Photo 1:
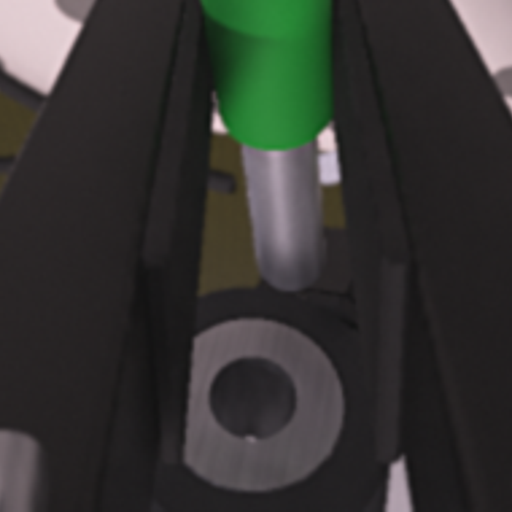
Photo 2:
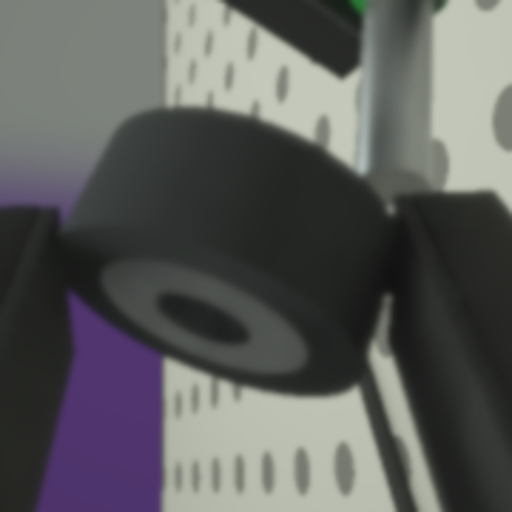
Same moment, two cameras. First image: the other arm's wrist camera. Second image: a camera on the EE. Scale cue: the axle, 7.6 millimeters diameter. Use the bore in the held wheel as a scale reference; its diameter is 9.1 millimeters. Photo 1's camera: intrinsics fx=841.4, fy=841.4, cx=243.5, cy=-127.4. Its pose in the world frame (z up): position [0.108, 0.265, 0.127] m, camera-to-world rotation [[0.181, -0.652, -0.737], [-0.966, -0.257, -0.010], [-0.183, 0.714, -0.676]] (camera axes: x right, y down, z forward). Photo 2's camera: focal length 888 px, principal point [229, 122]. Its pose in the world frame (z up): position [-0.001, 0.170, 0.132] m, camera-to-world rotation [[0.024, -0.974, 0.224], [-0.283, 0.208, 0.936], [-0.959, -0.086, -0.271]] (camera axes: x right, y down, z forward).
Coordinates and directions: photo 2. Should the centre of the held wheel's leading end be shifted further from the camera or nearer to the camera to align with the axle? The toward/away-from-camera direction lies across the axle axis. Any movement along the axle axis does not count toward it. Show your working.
Photo 2: leading end at [252, 199], axle at [391, 188]
Photo 1: leading end at [252, 396], axle at [291, 258]
Let g be the gap along the axis, d the offset away from photo 2's camera, and s the offset to the right in photo 2
s ≈ -13.0 mm
In photo 2 it looks 1.8 mm out along the axis: 0.87 g + 0.5 d + 0.04 s = 1.8
In photo 1 it looks -5.2 mm across the axis (right is positive): -0.84 d + 0.54 s = -5.2
Solving: g = 3.9 mm, d = -2.2 mm
Final answer: Further
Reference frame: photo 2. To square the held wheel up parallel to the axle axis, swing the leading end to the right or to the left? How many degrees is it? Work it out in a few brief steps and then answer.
Leading end at [252, 199]
10 mm back along its center line: [213, 291]
If it were straight, that would be at [238, 298]
The difference has a component of 25.6 px to the left
At about 11.32 px/mm, that's 25.6 / 11.32 = 2.3 mm
Its back end leans asin(2.3 / 10) = 13° that way, so its leading end points to the right
Final answer: 13° left
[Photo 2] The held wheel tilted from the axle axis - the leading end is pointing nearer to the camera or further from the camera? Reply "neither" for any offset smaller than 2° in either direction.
neither
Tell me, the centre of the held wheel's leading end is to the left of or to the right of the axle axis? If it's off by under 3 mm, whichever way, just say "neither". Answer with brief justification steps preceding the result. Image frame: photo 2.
Leading end at [252, 199], axle at [391, 188]
Gap along the axis ≈ 4.0 mm
Pushed straight on, it lands at [257, 163]
Its miss has a component of 135.7 px to the left
Scale that way ≈ 10.41 px/mm
Offset = 135.7 / 10.41 = 13.0 mm
Final answer: Left
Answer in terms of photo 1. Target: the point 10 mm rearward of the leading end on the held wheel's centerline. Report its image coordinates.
[251, 462]
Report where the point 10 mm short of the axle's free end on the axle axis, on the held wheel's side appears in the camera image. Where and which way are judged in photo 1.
[295, 307]
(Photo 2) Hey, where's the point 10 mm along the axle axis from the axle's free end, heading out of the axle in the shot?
[387, 283]
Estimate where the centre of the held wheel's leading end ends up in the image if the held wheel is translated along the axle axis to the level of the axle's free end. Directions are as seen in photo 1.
[249, 376]
